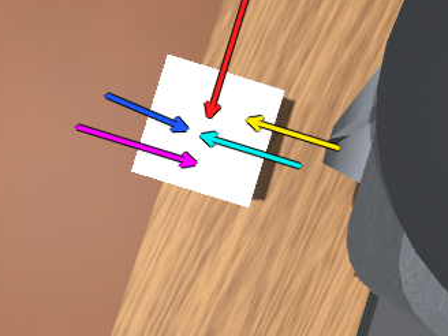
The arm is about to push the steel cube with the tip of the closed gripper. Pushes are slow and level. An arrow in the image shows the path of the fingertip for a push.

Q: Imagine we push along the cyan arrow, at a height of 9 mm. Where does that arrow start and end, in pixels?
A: From [299, 165] to [203, 136]

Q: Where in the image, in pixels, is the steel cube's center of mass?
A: [205, 134]

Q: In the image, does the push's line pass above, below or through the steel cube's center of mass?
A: Through it

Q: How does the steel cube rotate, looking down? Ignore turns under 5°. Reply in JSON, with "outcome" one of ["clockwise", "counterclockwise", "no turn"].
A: {"outcome": "no turn"}
